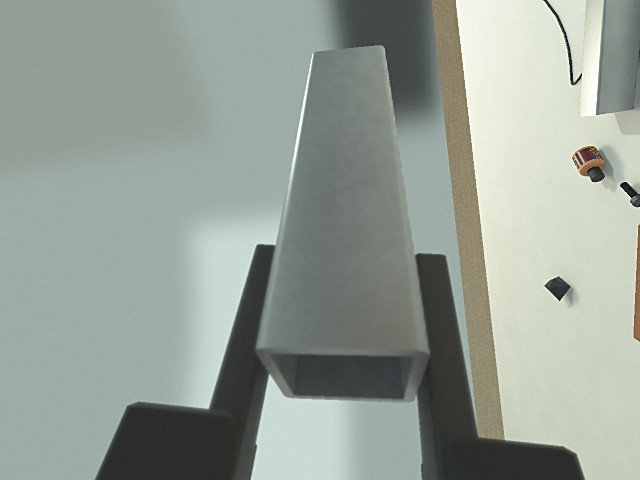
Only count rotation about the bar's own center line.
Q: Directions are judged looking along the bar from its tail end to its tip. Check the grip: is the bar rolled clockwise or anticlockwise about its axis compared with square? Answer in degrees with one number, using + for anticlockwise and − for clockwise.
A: 5
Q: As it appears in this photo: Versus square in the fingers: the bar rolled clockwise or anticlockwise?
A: anticlockwise
